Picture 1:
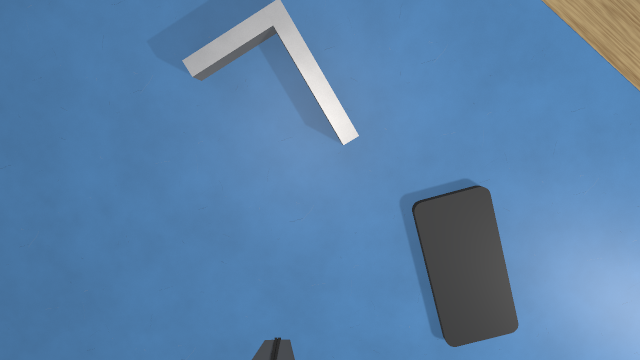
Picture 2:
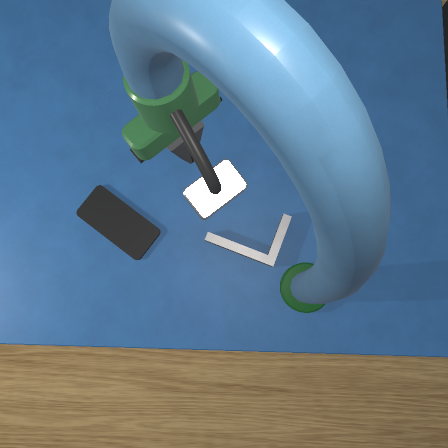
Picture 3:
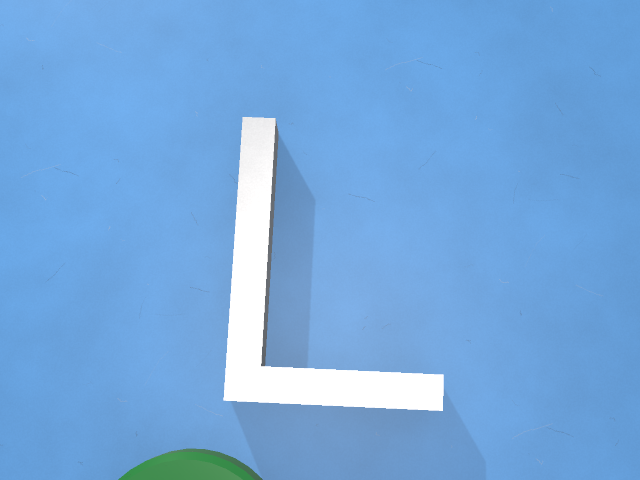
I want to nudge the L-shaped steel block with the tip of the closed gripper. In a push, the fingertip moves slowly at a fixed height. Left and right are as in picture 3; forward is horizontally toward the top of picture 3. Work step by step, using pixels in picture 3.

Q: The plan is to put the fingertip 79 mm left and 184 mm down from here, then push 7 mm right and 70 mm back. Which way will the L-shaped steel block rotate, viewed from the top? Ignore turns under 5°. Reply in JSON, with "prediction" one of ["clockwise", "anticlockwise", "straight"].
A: Center of mass: (289, 306)
Path: (261, 39) to (273, 176)
Looking along the push, its line passes 2 mm right of the center of mass.
That leaves almost no lever to turn it.
Answer: {"prediction": "straight"}
